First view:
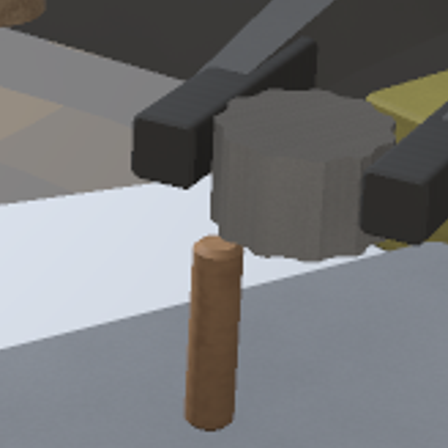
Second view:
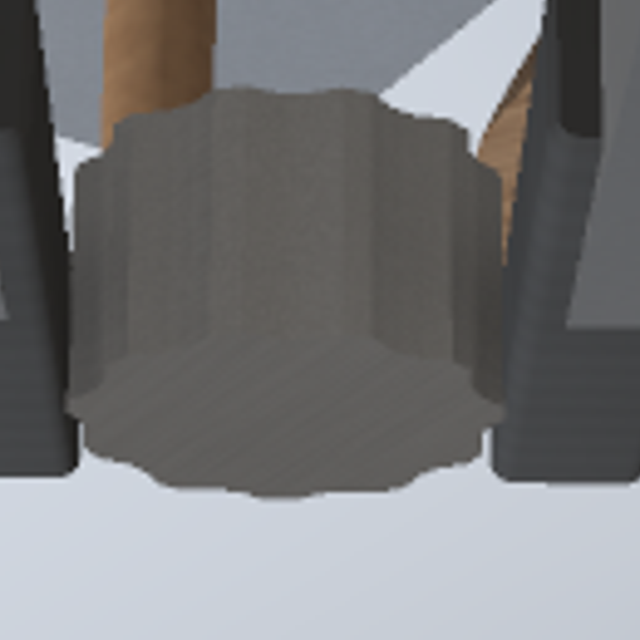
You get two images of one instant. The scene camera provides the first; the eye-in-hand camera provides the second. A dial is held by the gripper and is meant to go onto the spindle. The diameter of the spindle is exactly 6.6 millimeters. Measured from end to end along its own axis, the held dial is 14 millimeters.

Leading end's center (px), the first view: (300, 222)
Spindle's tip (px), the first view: (218, 242)
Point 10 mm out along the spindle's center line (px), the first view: (222, 170)
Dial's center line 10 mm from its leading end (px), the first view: (304, 151)
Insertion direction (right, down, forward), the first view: [-0.08, 0.92, 0.39]
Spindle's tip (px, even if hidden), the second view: (154, 233)
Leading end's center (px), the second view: (287, 189)
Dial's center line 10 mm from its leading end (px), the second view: (285, 356)
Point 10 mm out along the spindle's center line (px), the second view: (150, 391)
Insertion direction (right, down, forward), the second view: [0.01, -0.95, 0.31]
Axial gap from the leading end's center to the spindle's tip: 1.5 mm
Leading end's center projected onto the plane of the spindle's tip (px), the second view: (287, 164)
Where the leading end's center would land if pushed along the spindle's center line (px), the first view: (299, 232)
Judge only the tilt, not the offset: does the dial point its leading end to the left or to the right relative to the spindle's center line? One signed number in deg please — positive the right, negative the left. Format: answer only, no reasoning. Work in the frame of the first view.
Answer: 0
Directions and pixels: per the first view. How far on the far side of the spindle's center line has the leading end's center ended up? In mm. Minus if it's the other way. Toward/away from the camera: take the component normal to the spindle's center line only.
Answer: +4.5
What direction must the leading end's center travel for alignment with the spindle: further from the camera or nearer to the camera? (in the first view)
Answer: Nearer
